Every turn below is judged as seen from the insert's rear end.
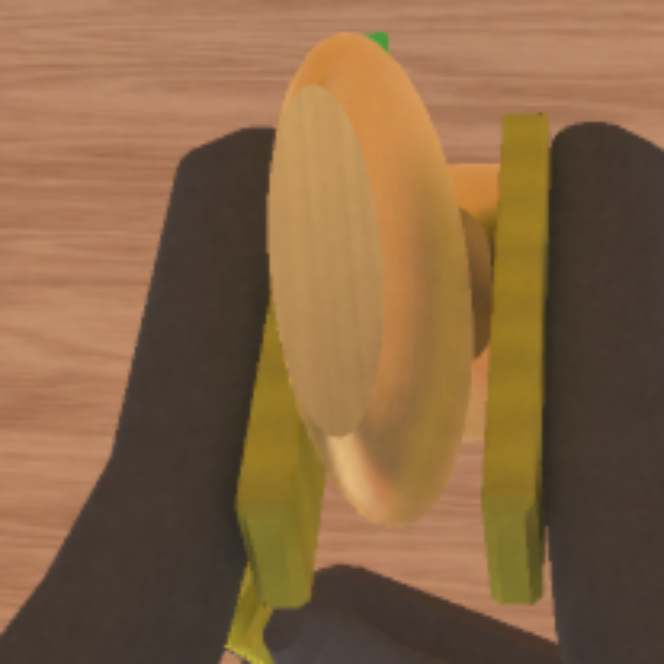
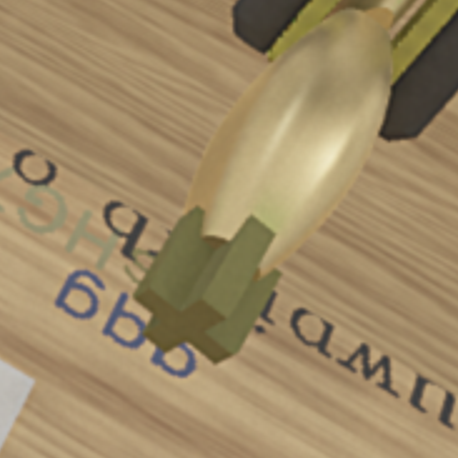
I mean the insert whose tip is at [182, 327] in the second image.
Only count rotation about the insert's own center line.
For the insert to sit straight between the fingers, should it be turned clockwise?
Yes

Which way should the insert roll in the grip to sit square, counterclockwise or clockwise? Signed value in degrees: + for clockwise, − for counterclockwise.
7
